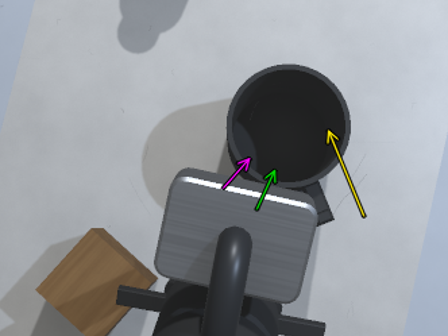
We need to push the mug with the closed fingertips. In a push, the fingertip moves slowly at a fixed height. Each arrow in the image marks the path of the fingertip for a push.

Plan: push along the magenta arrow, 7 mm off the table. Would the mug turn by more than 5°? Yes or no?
Yes
